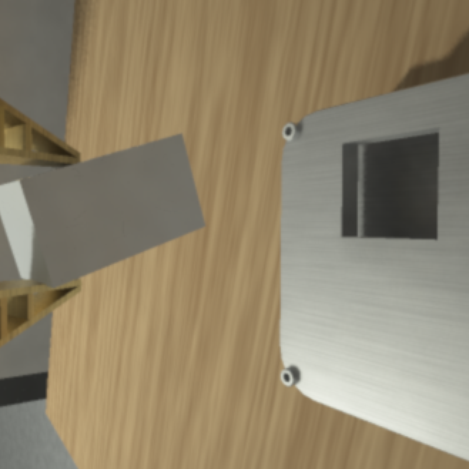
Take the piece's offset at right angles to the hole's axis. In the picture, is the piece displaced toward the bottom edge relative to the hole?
Yes
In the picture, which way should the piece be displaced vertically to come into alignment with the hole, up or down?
Up
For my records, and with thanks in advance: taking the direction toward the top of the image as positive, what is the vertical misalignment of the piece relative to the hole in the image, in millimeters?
-1.7 mm
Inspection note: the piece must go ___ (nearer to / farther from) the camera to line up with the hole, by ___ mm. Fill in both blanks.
Nearer to, 42.5 mm
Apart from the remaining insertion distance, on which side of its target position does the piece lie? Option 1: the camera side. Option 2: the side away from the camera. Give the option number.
2
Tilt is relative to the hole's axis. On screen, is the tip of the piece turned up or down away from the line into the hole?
up
